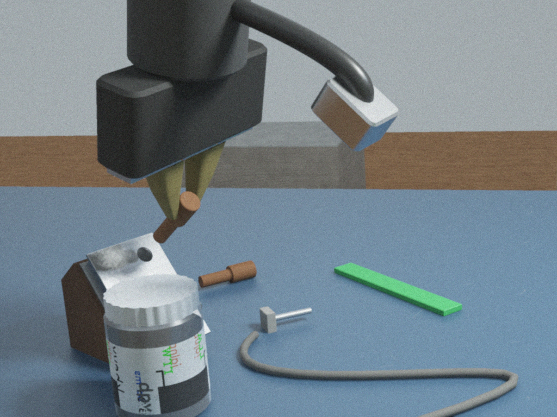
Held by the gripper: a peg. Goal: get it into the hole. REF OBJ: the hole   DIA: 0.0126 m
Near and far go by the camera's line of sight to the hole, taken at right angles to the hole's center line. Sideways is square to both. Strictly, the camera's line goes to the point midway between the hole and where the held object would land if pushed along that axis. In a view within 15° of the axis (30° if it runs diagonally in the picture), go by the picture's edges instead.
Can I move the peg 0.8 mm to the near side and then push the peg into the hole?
Yes. It's already straight, so go ahead.
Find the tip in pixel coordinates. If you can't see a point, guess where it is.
(159, 237)
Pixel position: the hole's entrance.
(144, 254)
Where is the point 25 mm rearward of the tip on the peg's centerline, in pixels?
(174, 219)
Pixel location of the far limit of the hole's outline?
(149, 249)
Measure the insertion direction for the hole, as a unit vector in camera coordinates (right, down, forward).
[-0.51, 0.51, 0.69]
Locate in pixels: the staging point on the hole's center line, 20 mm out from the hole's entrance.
(156, 241)
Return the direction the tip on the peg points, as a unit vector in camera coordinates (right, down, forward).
[-0.50, 0.51, 0.70]
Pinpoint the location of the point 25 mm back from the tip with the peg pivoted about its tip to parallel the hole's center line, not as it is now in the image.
(174, 219)
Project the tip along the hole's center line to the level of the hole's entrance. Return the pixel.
(145, 253)
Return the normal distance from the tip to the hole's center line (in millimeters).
0.8
